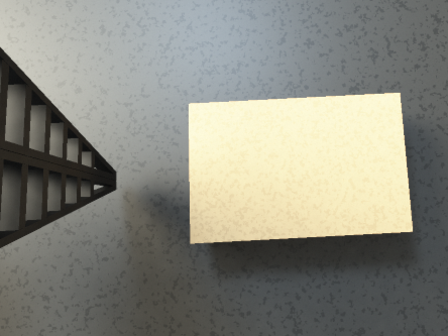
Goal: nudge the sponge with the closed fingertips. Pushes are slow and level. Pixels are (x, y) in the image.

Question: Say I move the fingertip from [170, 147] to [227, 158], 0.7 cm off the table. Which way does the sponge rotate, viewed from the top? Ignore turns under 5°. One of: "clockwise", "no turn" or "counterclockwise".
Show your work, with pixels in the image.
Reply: In the image, it goes mostly right.
The center of mass is at [298, 170].
The push's line passes through the center of mass.
Pushing right, through the center of mass, slides it with almost no turn.
Answer: no turn
